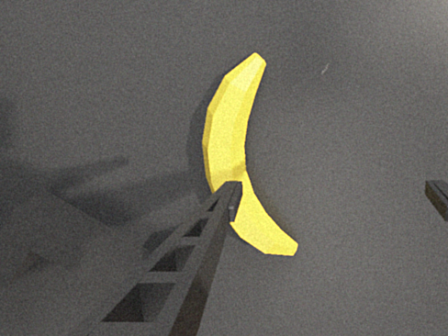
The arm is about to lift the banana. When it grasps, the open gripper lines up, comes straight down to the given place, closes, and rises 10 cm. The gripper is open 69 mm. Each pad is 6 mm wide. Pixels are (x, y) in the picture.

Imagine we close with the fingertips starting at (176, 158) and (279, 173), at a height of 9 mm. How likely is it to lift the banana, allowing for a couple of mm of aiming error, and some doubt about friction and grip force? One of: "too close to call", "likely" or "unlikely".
too close to call
